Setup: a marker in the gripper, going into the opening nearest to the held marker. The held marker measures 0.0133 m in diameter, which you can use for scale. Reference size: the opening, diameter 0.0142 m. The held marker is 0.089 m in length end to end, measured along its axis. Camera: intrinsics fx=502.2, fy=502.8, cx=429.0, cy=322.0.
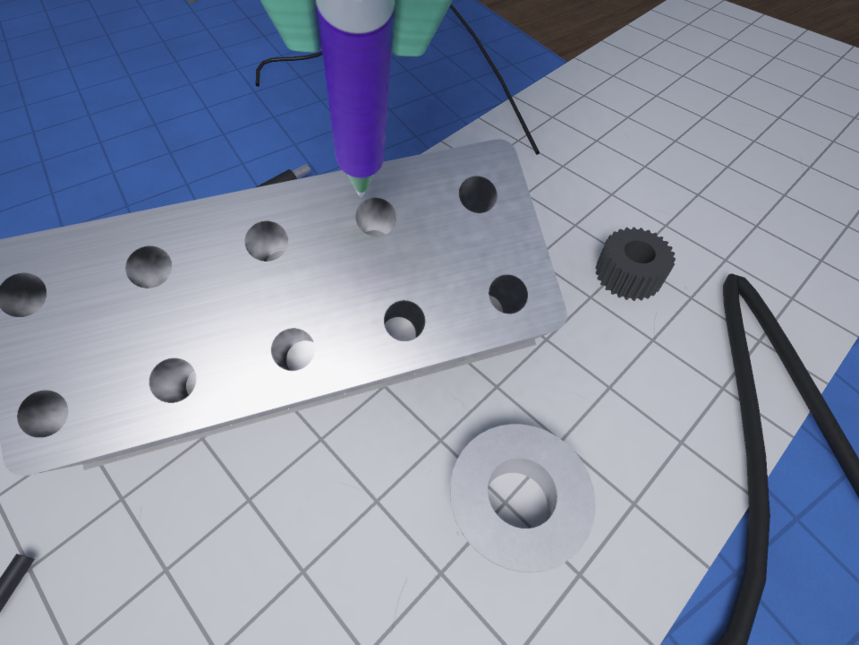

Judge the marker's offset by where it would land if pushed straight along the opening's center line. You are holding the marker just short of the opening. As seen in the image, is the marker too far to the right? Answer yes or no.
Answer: No

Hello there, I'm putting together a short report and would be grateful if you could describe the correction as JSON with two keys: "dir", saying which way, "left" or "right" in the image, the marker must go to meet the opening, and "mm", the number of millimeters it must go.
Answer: {"dir": "right", "mm": 5.1}

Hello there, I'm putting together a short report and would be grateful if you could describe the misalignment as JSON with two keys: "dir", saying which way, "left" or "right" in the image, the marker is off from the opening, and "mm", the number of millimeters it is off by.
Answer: {"dir": "left", "mm": 5.1}

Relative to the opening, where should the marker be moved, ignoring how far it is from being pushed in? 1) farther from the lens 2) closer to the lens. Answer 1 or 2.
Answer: 2

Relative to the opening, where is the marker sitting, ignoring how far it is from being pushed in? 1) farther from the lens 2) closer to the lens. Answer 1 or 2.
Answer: 1
